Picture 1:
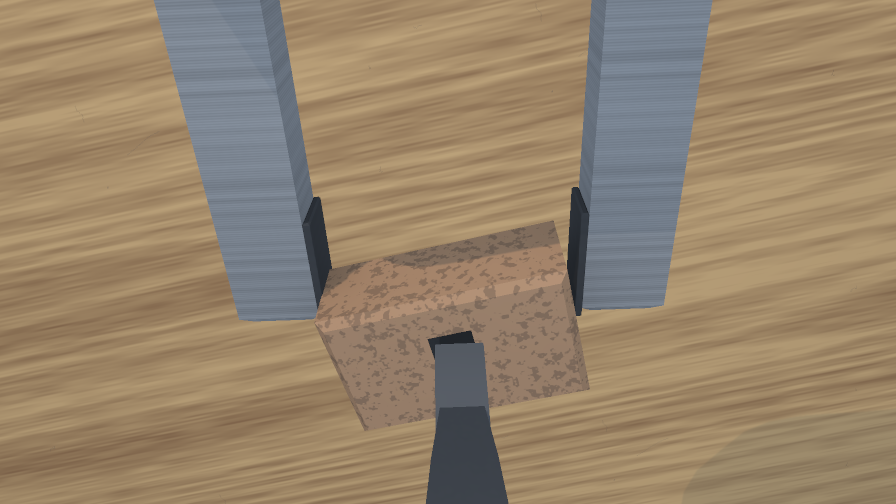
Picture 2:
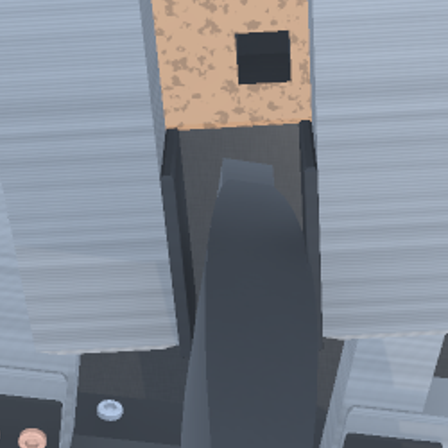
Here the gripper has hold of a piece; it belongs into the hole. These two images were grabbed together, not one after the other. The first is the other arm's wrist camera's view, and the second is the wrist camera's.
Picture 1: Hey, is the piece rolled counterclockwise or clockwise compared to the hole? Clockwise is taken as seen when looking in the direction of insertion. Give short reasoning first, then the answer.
Across its tip, its midline runs from (435,359) to (483,358)
Matched to the hole, that would run from (436,363) to (482,354)
So it's rolled about 12° clockwise
So: clockwise
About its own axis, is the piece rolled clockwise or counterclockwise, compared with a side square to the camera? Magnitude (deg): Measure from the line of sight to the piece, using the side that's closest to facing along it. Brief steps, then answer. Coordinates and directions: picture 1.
Across its tip, its midline runs from (435,359) to (483,358)
Square to the camera, that would run from (435,360) to (483,357)
So it's rolled about 1° clockwise
So: 1 deg clockwise
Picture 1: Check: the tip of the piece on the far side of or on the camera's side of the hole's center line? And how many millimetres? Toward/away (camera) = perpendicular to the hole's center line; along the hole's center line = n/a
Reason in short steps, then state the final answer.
Picture 1: tip at (459,358), hole at (454,351)
Picture 2: tip at (244,184), hole at (263,57)
Let g be the gap along the axis, d the offset away from picture 1's camera, and s the offset to the right in picture 1
s ≈ 0.7 mm
In picture 1 it looks 1.0 mm out along the axis: 0.65 g + 0.76 d = 1.0
In picture 2 it looks 15.7 mm out along the axis: 0.35 g - 0.91 d - 0.21 s = 15.7
Solving: g = 15.1 mm, d = -11.6 mm
So: 11.6 mm to the camera's side
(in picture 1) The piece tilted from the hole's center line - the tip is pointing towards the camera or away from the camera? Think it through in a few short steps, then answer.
Tip at (459,358)
10 mm back along its center line: (462,421)
If it were straight, that would be at (460,414)
The difference has a component of 7.3 px away from the camera
At about 5.86 px/mm, that's 7.3 / 5.86 = 1.2 mm
Its tail end leans asin(1.2 / 10) = 7° that way, so its tip points towards the camera
So: towards
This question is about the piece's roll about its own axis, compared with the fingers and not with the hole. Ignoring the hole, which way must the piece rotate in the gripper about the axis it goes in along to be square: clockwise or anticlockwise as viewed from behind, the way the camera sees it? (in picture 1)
anticlockwise
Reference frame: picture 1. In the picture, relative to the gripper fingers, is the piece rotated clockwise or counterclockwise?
It's rotated clockwise.
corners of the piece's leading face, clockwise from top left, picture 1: (434,343), (483,341), (483,373), (436,375)
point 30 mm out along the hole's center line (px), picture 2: (268,154)
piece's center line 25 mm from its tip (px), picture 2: (245,261)
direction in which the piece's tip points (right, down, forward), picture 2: [-0.01, -0.41, 0.91]
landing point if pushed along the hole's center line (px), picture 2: (243,135)
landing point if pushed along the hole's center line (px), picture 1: (458,293)
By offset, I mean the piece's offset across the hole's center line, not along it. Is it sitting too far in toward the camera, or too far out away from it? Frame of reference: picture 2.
Too far out away from it
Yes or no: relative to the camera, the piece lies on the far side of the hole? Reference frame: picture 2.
Yes
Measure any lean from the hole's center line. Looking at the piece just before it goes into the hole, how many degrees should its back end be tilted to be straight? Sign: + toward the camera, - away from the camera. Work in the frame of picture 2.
-7°
